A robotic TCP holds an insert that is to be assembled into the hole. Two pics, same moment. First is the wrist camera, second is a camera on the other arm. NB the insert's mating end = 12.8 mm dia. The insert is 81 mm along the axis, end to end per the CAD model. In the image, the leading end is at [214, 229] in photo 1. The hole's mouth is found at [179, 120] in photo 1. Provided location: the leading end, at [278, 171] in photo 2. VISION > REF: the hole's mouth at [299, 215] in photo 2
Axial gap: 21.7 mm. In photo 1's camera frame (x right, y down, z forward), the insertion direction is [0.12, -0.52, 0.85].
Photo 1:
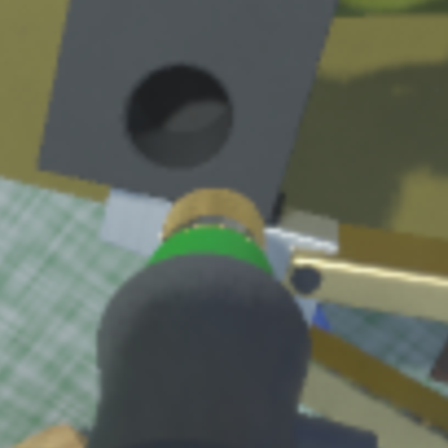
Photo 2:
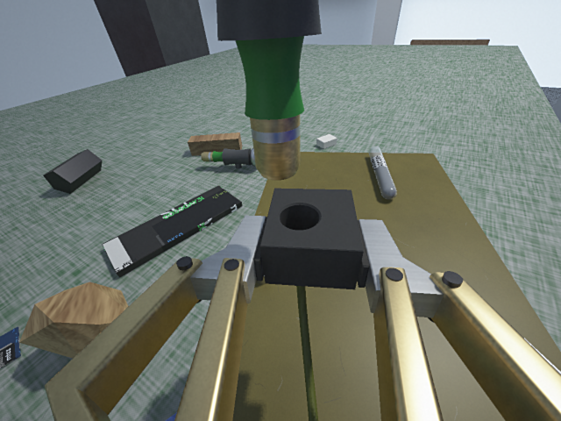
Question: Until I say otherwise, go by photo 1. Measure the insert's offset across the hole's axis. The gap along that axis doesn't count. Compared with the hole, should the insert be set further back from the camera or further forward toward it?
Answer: Further forward
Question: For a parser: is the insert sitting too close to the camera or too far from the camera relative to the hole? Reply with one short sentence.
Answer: It is too far from the camera.
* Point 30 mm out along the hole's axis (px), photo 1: [170, 201]
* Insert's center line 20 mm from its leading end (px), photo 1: [207, 299]
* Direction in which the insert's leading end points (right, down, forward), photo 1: [0.15, -0.52, 0.84]
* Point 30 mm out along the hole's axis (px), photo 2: [298, 134]
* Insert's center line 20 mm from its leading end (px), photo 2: [273, 97]
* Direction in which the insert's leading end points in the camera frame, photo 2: [0.05, 0.81, 0.59]
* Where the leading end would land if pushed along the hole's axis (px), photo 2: [282, 227]
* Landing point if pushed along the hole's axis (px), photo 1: [216, 169]
